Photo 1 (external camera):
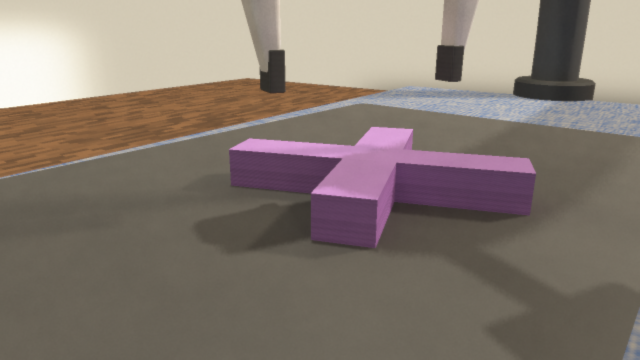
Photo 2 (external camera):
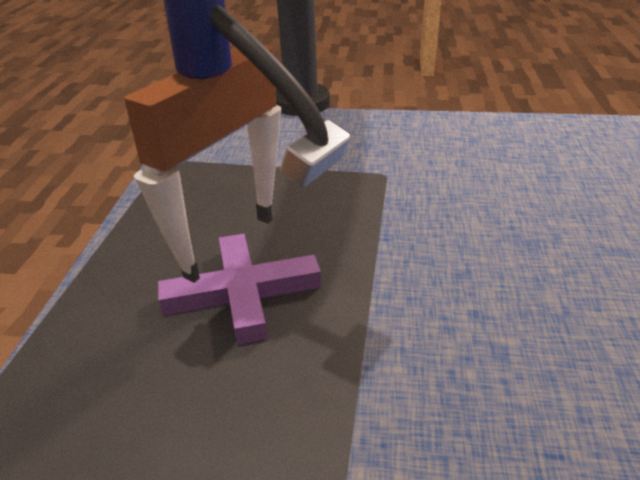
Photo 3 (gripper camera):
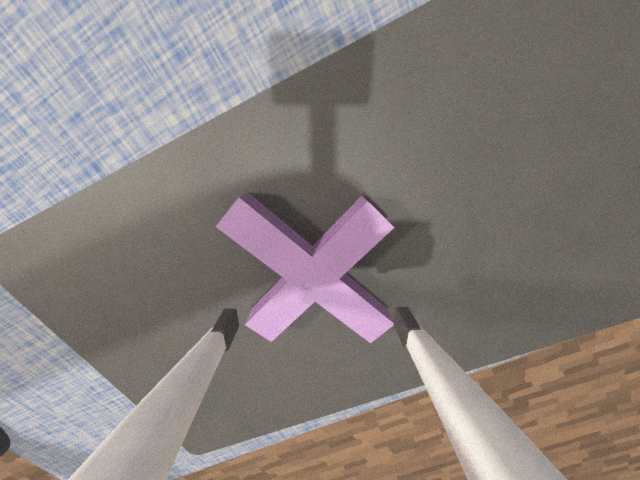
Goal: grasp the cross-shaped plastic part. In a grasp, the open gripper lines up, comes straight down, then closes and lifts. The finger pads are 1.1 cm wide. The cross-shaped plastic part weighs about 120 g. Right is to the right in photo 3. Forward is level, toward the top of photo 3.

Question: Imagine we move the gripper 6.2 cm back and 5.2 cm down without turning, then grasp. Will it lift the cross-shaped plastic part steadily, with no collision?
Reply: No.

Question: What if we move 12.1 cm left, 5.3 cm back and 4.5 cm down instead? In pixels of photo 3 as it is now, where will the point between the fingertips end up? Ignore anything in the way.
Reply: (175, 333)

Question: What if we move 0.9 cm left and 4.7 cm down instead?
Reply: (304, 276)

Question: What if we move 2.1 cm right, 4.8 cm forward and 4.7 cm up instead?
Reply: (380, 295)

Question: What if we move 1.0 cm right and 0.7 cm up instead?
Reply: (333, 324)
